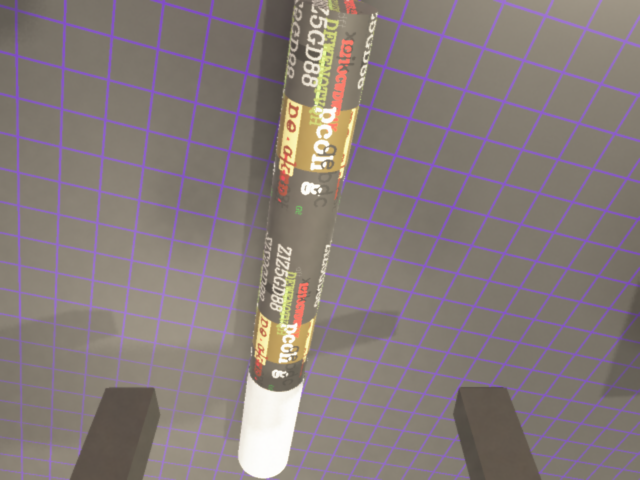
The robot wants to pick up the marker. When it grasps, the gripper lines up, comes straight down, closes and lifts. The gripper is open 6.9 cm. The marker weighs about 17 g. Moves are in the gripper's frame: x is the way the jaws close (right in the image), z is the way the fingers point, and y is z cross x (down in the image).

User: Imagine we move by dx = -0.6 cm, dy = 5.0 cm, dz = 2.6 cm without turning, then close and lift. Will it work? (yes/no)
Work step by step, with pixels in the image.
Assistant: Open fingertips: [180, 438] and [394, 437]
Their height above the table: 0.7 cm
Way in: clear.
The fingers overlap it by 0.9 cm from their tips.
Width at the pads: 1.6 cm
Once gripped, the pads press on it head-on.
Weight: about 17 g
Center of mass: [290, 290], 6.2 cm horizontally from the middle of where it's gripped
The pads can hold that.
Answer: yes

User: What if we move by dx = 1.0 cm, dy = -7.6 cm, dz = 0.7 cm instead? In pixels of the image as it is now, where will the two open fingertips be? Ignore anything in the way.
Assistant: [165, 60] and [574, 64]

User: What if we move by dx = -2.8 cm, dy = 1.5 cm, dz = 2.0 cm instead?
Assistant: [81, 378] and [332, 378]

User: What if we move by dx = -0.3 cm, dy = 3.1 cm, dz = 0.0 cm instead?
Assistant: [164, 478] and [425, 477]
